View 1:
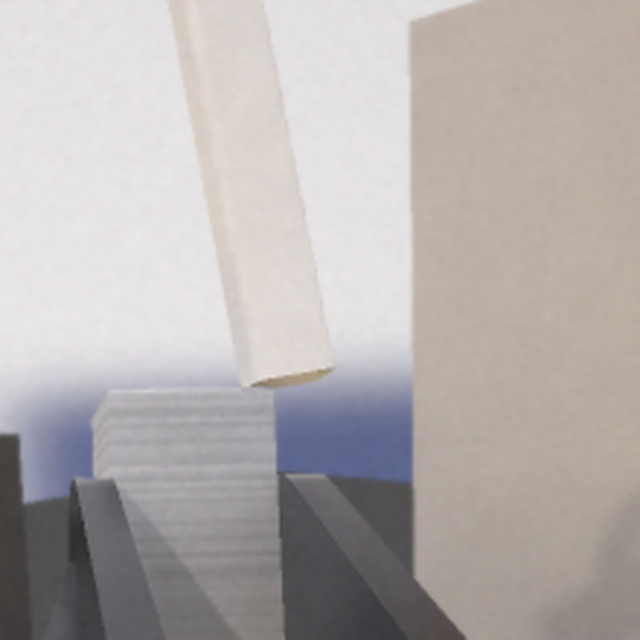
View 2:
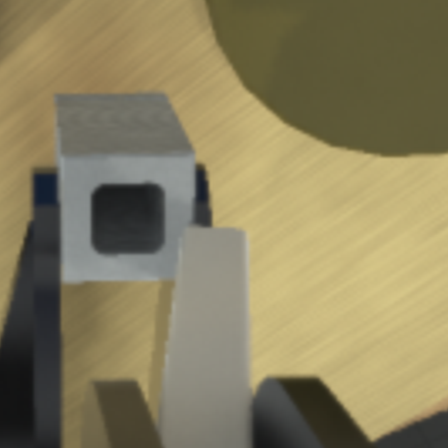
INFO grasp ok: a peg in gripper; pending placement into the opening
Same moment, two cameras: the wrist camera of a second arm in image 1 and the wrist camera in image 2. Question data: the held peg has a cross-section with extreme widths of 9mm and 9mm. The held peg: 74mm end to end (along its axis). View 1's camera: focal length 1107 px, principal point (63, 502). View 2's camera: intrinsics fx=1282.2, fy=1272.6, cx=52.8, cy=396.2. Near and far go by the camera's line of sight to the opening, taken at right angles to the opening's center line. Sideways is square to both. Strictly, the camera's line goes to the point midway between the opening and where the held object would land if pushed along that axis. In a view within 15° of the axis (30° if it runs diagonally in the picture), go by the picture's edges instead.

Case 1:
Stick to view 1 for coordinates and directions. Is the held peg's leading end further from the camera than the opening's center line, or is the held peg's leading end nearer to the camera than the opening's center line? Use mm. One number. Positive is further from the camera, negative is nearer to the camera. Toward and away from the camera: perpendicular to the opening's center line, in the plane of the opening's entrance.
-3

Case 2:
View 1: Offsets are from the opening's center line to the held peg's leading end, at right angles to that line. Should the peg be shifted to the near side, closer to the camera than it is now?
No

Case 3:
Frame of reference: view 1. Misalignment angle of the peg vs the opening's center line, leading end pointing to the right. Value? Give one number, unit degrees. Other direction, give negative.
8.2

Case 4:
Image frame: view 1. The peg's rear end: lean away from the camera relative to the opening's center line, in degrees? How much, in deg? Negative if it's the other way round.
-2.6

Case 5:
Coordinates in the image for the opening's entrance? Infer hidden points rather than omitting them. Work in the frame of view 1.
(176, 402)

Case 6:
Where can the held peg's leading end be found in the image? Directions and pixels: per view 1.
(288, 381)

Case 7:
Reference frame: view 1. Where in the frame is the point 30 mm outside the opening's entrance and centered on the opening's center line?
(167, 147)

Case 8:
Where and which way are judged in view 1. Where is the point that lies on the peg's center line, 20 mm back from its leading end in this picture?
(254, 205)

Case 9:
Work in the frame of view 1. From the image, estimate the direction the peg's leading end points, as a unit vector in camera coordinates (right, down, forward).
[0.18, 0.98, -0.06]

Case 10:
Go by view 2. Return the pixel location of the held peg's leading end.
(213, 258)

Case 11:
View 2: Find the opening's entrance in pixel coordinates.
(128, 219)

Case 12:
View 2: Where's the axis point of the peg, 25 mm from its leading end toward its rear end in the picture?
(209, 327)

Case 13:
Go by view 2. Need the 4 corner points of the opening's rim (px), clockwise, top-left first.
(90, 184), (166, 182), (164, 253), (91, 255)

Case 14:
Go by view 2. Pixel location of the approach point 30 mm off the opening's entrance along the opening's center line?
(147, 295)

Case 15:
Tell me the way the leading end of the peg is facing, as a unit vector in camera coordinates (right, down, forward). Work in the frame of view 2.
[0.13, -0.42, 0.90]

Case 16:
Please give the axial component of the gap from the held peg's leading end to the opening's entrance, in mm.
1

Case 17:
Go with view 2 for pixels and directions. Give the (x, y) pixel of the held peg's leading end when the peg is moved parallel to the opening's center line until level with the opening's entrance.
(212, 256)

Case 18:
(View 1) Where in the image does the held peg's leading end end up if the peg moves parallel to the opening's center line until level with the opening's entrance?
(288, 391)
